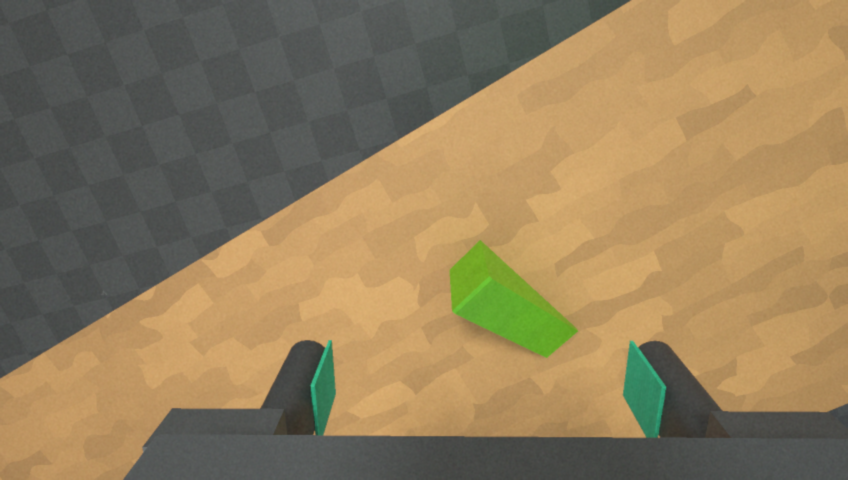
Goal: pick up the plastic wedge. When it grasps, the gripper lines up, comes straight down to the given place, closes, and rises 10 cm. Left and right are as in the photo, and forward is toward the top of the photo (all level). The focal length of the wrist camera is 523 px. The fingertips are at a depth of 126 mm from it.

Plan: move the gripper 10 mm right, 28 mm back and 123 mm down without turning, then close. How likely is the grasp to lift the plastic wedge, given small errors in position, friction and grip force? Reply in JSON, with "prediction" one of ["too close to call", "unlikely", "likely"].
{"prediction": "too close to call"}

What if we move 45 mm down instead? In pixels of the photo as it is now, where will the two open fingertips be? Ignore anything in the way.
[360, 290] and [577, 290]

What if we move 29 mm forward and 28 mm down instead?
[347, 219] and [603, 218]

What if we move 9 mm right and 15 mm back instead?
[374, 418] and [656, 419]

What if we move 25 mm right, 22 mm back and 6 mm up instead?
[435, 459] and [726, 461]

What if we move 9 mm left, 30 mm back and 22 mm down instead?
[324, 413] and [558, 414]

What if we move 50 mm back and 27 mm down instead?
[358, 454] and [577, 455]

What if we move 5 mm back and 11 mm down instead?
[342, 360] and [609, 360]
